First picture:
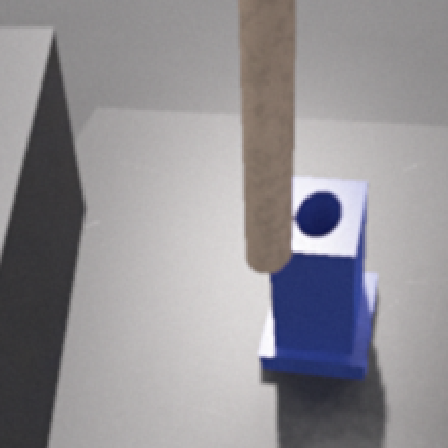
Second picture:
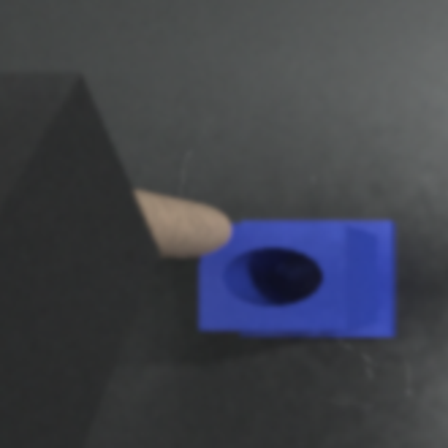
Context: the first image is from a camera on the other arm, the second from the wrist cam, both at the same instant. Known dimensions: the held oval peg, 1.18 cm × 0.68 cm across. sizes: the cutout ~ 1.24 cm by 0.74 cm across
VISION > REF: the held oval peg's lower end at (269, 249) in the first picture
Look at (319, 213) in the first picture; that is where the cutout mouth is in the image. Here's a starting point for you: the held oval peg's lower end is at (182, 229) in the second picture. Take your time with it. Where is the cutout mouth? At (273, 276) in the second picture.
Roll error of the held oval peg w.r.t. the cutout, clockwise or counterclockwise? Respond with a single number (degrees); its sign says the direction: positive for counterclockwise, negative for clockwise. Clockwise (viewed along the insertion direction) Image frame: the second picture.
-1

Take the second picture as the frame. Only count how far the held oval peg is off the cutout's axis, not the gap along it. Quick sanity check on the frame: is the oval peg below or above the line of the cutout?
Above

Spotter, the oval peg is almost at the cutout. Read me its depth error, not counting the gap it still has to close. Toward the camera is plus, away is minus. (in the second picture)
-11 mm

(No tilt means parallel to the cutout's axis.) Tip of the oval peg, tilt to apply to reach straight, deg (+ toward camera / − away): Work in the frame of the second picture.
4°

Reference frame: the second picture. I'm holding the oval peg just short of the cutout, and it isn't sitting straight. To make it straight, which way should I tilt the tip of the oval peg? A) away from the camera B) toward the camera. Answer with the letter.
B
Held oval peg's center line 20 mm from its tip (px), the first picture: (268, 128)
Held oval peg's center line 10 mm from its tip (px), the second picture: (151, 225)
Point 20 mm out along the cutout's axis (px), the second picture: (213, 273)
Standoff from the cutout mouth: 1 mm
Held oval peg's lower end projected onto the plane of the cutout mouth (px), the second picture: (186, 230)
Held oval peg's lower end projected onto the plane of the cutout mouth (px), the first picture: (270, 255)

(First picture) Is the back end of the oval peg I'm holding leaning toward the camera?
No.

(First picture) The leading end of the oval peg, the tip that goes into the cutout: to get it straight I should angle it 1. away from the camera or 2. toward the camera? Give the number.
1

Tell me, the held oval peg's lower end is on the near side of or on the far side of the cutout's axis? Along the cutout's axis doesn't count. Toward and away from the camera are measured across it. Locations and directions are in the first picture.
Near side
